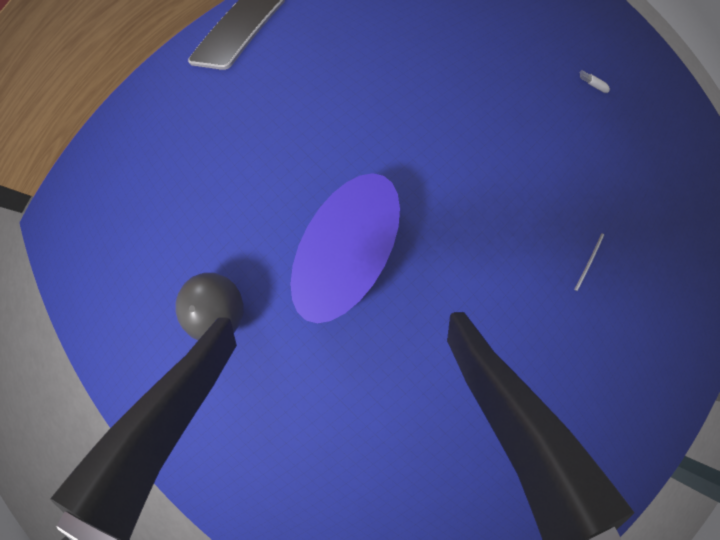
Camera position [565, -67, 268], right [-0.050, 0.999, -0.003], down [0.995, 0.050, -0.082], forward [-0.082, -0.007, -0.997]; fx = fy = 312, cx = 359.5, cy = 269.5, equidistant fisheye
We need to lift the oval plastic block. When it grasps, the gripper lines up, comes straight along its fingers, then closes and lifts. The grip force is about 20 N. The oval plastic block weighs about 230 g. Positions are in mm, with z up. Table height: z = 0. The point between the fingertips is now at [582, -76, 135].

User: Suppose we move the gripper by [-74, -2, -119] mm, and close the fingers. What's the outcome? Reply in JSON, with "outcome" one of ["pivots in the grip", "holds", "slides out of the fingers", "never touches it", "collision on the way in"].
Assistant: {"outcome": "holds"}

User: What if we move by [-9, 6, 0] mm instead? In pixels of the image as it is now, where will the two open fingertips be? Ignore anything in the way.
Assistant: [246, 313] and [462, 307]

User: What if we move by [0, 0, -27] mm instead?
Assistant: [253, 327] and [434, 323]
